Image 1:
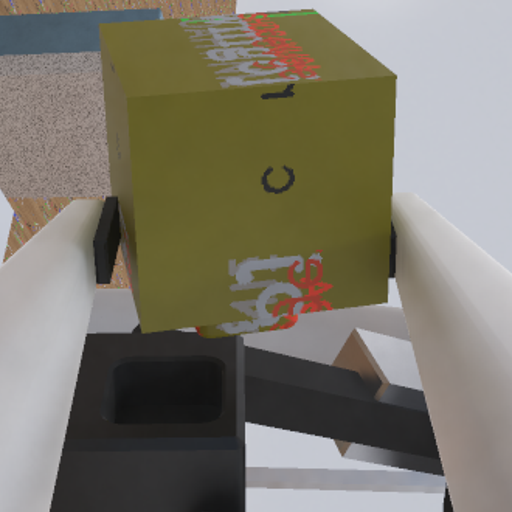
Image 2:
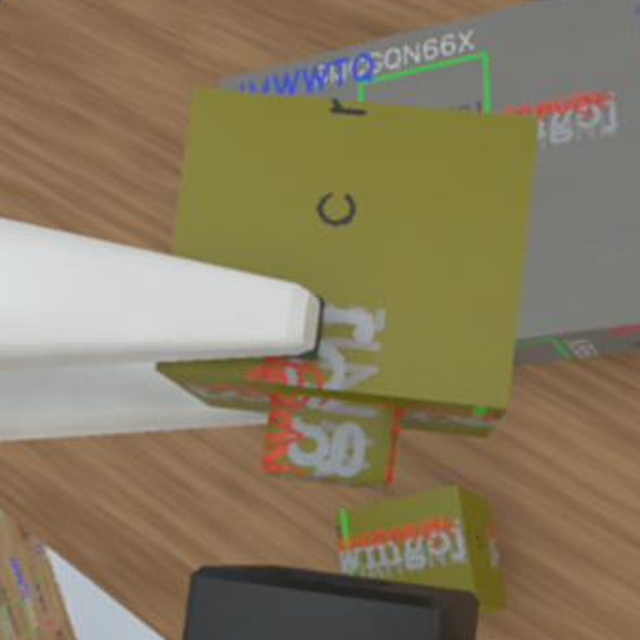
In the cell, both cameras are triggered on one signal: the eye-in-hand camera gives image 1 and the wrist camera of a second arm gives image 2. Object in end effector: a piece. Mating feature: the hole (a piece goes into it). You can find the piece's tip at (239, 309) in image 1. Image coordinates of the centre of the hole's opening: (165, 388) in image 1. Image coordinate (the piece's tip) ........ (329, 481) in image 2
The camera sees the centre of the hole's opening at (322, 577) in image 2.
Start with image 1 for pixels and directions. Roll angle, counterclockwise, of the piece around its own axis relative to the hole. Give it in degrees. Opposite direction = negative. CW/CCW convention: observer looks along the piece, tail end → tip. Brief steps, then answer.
Across its tip, its midline runs from (192, 315) to (285, 304)
Matched to the hole, that would run from (191, 310) to (287, 308)
So it's rolled about 12° counterclockwise
Answer: 12
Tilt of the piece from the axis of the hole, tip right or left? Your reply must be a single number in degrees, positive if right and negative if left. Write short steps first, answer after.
Tip at (239, 309)
30 mm back along its center line: (235, 156)
If it were straight, that would be at (237, 156)
The difference has a component of 1.6 px left
At about 5.81 px/mm, that's 1.6 / 5.81 = 0.3 mm
Its tail end leans asin(0.3 / 30) = 1° that way, so its tip points right
Answer: 1
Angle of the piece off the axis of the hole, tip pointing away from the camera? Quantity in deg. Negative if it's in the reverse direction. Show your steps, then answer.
If it were straight, the piece would be seen about 61° from end-on
It's seen about 61° from end-on
Its tail end leans 61 - 61 = 0°
Answer: 0
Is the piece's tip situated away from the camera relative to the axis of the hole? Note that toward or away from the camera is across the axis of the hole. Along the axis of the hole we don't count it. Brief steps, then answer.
Image 1: tip at (239, 309), hole at (165, 388)
Image 2: tip at (329, 481), hole at (322, 577)
Let g be the gap along the axis, d the offset away from image 1's camera, and s the offset to the right in image 1
s ≈ 14.1 mm
In image 1 it looks 13.3 mm out along the axis: 0.84 g + 0.55 d - 0.02 s = 13.3
In image 2 it looks -0.7 mm across the axis (right is positive): 0.97 d - 0.23 s = -0.7
Solving: g = 14.5 mm, d = 2.6 mm
Answer: Yes
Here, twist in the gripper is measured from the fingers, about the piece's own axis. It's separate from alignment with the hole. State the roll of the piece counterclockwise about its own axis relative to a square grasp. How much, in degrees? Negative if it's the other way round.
12
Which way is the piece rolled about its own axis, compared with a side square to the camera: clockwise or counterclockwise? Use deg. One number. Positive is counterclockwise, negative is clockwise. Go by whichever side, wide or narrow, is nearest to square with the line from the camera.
11
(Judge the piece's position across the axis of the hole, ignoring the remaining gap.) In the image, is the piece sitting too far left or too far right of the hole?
Right
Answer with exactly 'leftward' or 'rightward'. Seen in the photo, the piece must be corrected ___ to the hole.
leftward
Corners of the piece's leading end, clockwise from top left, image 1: (184, 293), (274, 282), (298, 327), (200, 339)
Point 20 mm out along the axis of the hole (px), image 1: (160, 292)
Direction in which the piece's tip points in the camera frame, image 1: [0.02, 0.92, 0.39]
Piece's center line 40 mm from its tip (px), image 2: (362, 214)
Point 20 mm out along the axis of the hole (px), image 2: (337, 451)
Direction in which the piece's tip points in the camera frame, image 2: [-0.12, 0.99, -0.09]
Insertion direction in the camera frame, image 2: [-0.12, 0.99, -0.08]
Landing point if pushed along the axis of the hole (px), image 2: (317, 581)
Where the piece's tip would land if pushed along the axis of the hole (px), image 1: (240, 377)
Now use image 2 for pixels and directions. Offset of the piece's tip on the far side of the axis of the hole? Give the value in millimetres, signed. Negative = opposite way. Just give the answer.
-14.3
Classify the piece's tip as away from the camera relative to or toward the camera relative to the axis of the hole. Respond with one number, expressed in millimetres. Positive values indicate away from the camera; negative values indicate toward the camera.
-14.3
